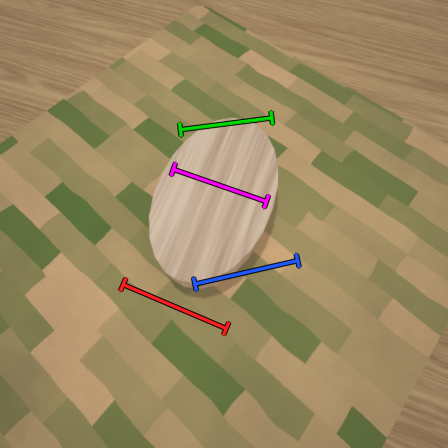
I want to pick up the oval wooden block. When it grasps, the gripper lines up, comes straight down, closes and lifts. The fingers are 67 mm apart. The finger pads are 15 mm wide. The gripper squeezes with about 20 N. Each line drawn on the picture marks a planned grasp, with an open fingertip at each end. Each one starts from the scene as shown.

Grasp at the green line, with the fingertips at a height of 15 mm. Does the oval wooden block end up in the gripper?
No.

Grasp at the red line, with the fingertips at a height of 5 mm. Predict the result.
The fingers miss it, and close on air.
